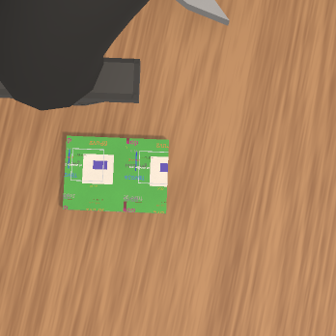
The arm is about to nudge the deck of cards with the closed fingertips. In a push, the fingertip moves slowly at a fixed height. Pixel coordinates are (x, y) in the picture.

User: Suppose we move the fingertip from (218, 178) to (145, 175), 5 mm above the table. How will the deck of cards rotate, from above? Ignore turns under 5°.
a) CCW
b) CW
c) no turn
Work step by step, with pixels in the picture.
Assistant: In the picture, it goes mostly left.
The center of mass is at (116, 174).
The push's line passes through the center of mass.
Pushing left, through the center of mass, slides it with almost no turn.
Answer: c
